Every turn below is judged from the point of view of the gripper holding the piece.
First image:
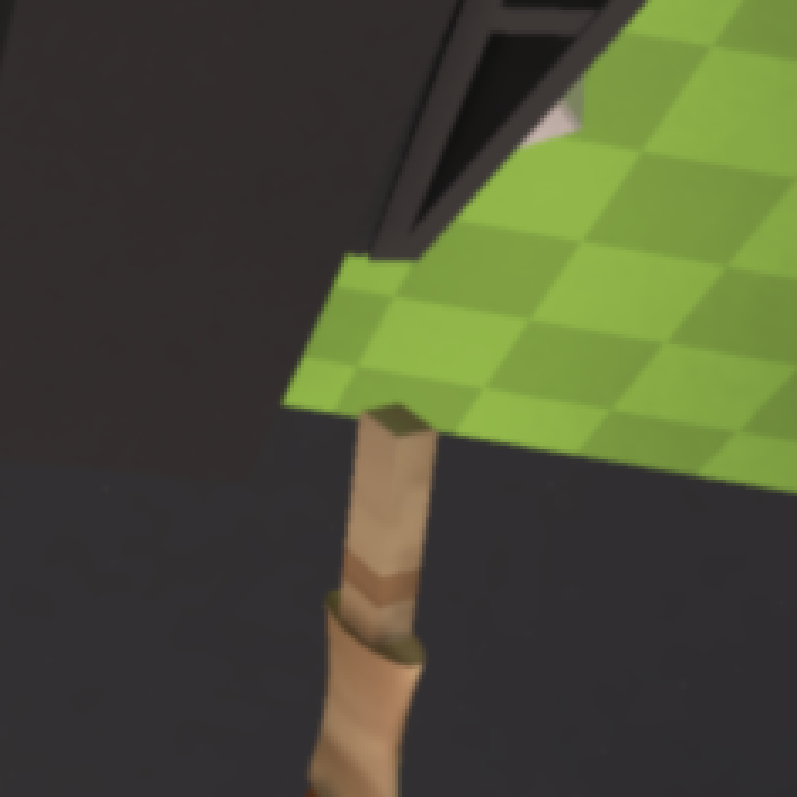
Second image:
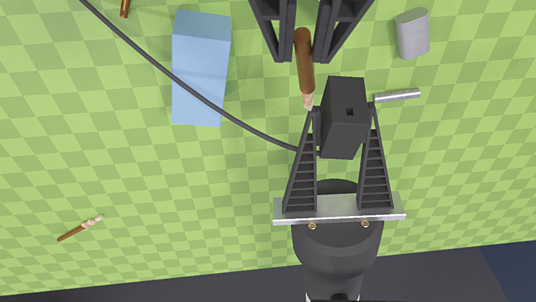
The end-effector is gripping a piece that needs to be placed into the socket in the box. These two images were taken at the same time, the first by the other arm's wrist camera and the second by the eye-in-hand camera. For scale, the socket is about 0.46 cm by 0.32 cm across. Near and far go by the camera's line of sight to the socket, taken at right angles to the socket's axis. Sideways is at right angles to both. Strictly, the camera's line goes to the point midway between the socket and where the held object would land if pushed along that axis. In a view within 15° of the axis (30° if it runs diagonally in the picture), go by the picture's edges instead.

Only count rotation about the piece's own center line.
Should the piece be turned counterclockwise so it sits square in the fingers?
yes

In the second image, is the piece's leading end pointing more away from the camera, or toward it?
away

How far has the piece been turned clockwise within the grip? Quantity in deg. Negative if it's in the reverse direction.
19
